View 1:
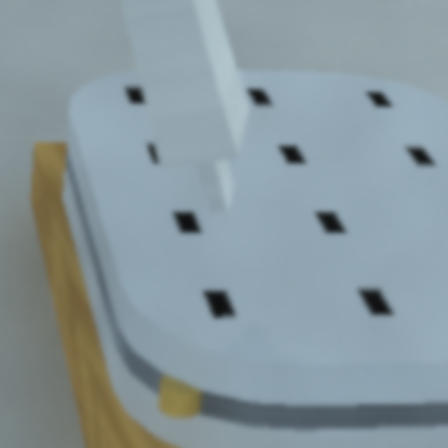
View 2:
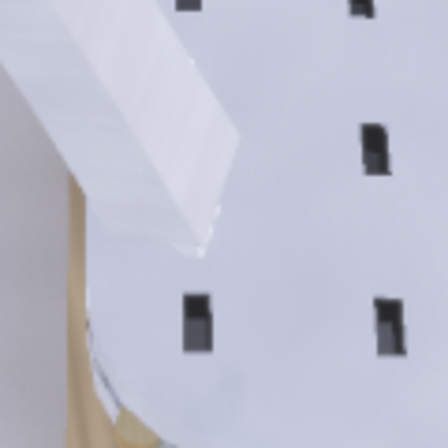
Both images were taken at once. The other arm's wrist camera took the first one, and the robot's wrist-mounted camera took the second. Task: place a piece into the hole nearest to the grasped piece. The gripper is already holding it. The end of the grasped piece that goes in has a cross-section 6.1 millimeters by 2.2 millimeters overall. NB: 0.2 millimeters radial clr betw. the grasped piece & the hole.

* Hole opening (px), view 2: (197, 322)
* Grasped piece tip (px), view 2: (201, 229)
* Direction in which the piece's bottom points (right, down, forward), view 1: [0.22, 0.89, 0.39]

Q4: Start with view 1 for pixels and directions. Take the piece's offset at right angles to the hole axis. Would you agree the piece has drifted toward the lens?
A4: No

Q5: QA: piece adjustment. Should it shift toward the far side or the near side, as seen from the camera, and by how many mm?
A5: Near side, 3.7 mm

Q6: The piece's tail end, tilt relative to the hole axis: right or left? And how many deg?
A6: Left, 19°

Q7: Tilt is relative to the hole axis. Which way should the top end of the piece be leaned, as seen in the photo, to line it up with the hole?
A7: Right
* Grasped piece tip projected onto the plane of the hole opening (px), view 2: (195, 288)

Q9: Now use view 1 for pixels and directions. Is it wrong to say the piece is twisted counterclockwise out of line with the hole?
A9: Yes
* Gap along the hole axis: 0.0116 m
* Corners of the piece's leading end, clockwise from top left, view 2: (200, 200), (221, 203), (203, 258), (181, 255)

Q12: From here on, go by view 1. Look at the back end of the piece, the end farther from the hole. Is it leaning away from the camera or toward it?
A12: Toward it
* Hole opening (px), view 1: (219, 303)
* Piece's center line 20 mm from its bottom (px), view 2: (132, 116)

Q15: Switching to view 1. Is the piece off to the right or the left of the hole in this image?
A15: The left
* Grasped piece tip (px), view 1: (222, 200)
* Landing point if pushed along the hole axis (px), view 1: (212, 288)
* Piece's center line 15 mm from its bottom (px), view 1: (192, 88)
